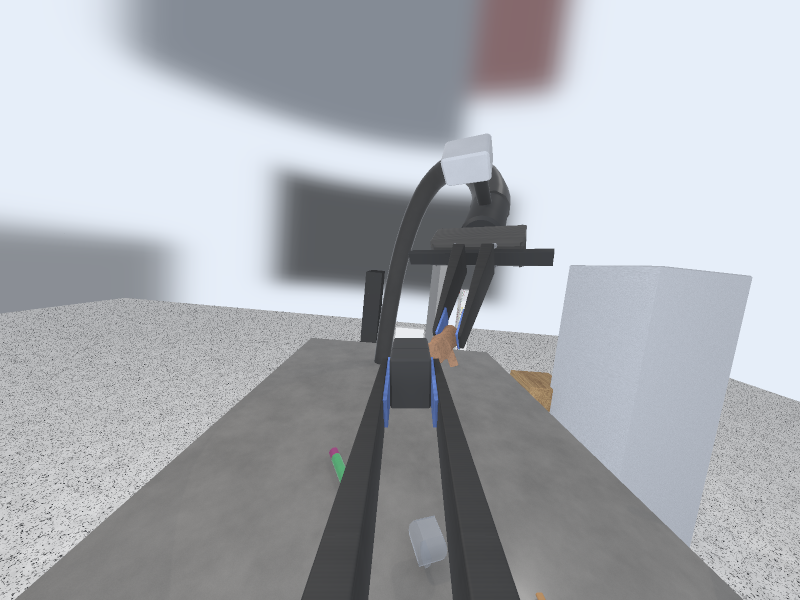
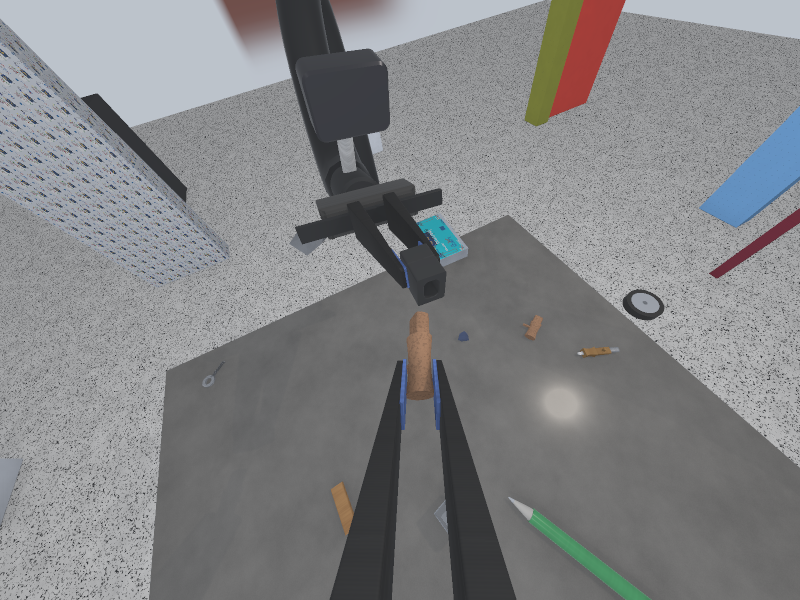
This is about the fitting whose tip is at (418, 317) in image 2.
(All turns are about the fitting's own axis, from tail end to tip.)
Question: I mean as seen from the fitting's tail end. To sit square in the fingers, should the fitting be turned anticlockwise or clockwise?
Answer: Anticlockwise
